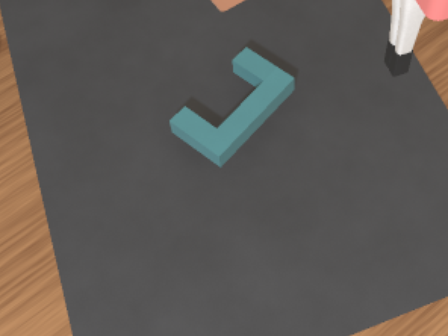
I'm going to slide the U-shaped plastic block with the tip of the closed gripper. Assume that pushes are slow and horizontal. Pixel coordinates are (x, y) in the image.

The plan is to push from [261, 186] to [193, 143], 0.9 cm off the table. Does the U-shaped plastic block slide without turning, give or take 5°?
No
